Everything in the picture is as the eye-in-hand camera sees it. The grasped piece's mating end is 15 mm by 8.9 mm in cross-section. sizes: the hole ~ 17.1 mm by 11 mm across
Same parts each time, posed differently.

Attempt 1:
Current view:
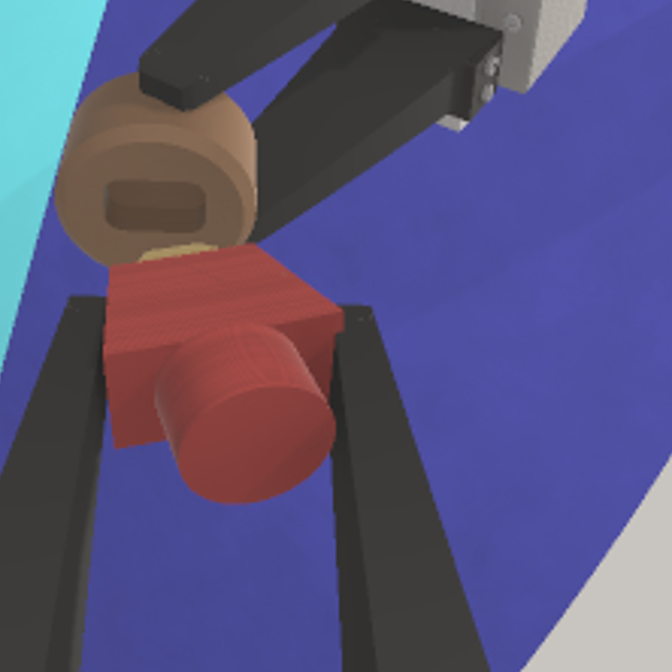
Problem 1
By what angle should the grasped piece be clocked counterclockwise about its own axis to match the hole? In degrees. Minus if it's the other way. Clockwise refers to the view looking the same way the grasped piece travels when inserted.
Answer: -1
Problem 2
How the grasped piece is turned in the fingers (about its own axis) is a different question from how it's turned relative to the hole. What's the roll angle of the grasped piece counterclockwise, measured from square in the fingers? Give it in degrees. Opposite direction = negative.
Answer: 3
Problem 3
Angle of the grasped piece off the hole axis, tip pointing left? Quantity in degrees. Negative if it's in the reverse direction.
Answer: 16
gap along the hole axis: 1.2 cm

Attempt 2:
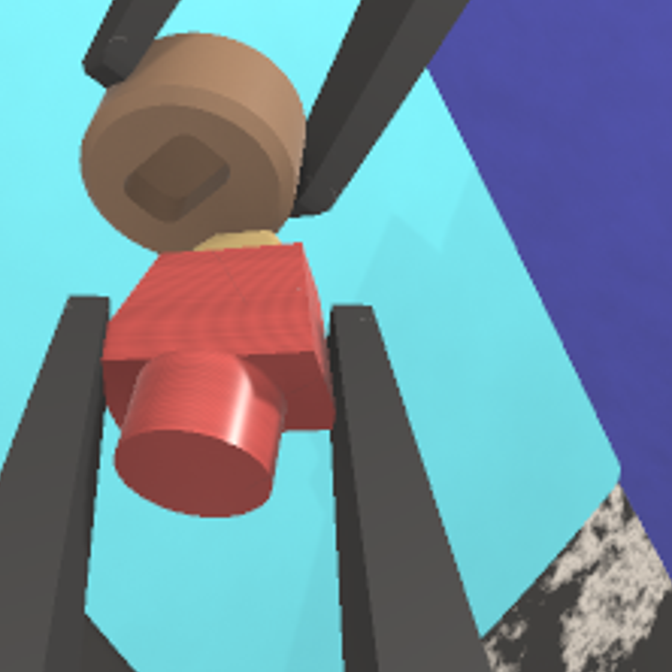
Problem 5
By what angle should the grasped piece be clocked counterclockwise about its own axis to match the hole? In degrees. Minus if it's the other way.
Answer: 33
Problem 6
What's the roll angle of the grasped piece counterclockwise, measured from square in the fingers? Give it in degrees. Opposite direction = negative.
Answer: 17
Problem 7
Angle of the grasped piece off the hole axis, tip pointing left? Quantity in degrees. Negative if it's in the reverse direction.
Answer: 0
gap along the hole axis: 0.2 cm

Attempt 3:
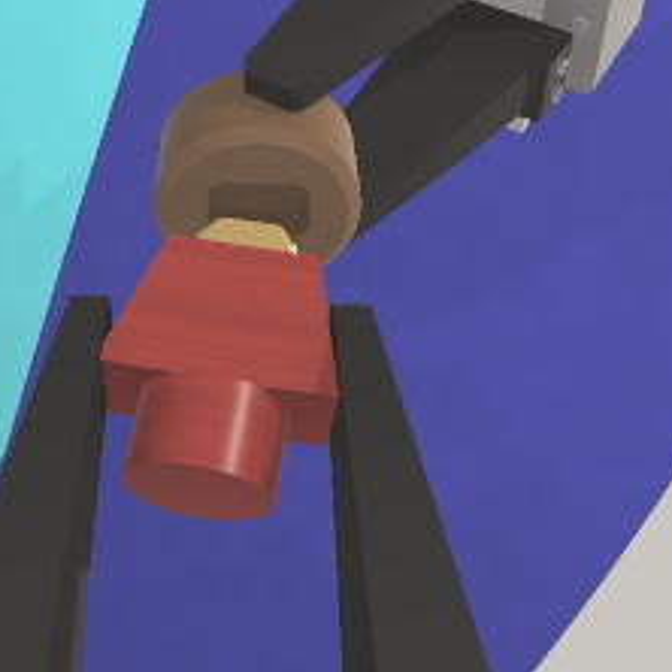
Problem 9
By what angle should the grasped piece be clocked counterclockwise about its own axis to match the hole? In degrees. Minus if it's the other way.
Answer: 0
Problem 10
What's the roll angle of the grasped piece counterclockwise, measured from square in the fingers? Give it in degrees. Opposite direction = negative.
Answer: 1
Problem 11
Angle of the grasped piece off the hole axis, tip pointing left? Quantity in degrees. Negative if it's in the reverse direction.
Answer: -9
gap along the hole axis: 0.9 cm

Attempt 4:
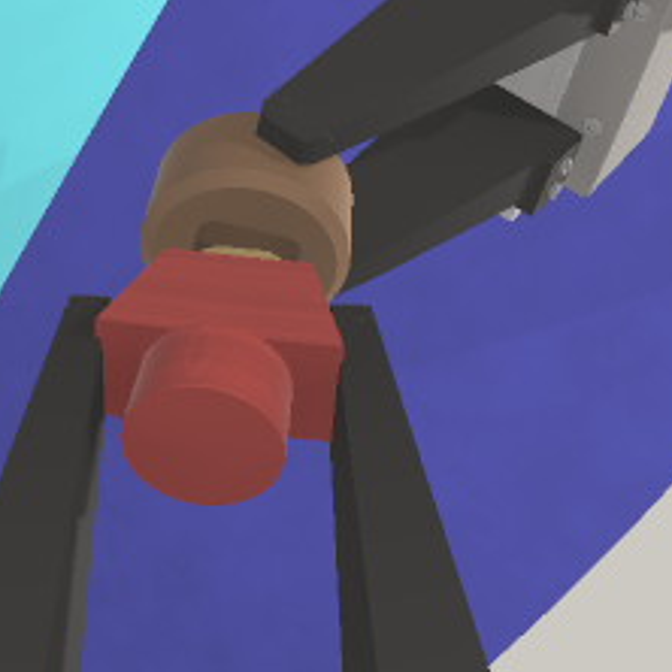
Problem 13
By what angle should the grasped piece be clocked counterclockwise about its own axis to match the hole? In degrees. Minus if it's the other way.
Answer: -10
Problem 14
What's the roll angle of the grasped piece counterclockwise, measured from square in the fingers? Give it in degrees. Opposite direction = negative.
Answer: -1
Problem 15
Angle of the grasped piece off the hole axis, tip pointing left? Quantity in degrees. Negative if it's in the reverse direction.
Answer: -2
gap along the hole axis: 0.3 cm

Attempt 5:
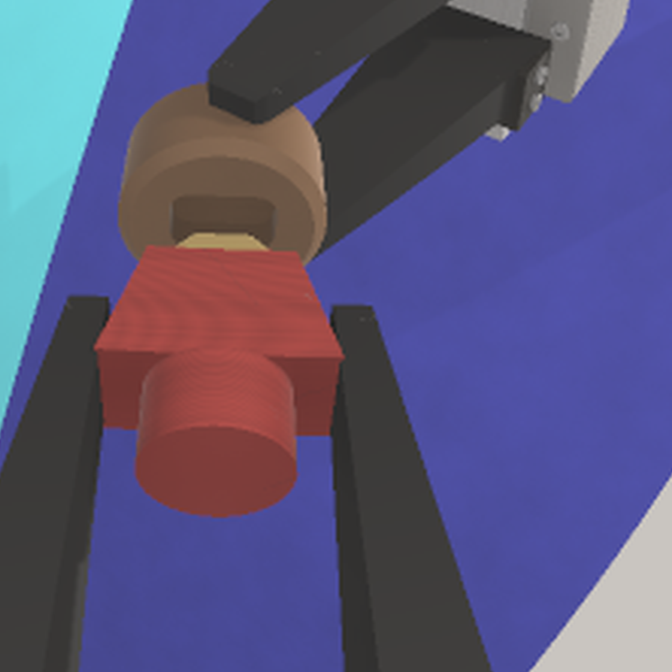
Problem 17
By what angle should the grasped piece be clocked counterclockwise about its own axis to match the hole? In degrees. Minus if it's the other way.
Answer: 0
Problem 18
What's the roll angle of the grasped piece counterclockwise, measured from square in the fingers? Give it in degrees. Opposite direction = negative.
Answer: 0
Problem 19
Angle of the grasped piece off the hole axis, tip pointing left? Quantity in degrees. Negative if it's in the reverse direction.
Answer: 0
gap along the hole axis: 0.6 cm
